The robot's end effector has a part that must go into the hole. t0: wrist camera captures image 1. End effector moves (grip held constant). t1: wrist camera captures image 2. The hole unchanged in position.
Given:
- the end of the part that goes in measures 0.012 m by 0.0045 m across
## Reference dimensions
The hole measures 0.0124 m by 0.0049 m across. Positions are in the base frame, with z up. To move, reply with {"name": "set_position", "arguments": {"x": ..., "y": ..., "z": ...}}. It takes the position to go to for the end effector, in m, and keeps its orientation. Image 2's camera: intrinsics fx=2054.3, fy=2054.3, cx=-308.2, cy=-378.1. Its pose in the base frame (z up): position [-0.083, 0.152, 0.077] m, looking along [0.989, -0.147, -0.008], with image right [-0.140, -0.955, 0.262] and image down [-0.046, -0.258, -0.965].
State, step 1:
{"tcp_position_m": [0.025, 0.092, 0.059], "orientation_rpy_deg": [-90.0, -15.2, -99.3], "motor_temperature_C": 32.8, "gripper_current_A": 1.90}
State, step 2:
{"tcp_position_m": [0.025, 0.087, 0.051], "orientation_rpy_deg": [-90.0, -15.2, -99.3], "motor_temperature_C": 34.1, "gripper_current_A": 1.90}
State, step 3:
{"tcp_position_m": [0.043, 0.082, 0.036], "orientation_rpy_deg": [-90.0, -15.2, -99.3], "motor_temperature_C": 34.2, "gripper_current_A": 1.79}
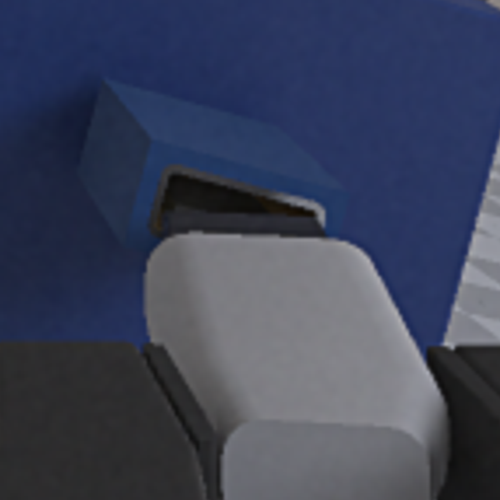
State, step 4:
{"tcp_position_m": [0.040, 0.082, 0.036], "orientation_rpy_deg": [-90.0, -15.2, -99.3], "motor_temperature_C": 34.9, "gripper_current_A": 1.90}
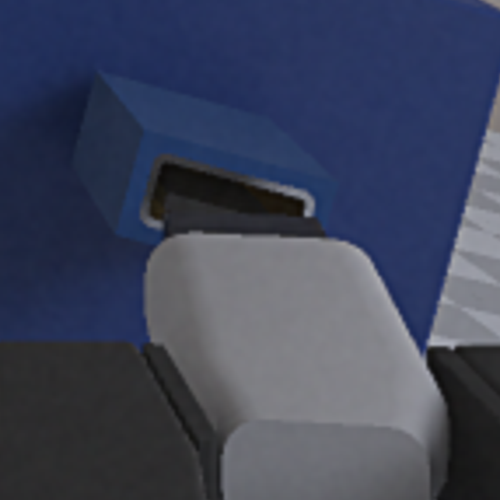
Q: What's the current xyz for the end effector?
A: [0.040, 0.082, 0.036]

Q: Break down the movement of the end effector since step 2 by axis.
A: [0.015, -0.005, -0.015]

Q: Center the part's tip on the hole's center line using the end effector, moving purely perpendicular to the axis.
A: {"name": "set_position", "arguments": {"x": 0.040, "y": 0.082, "z": 0.037}}
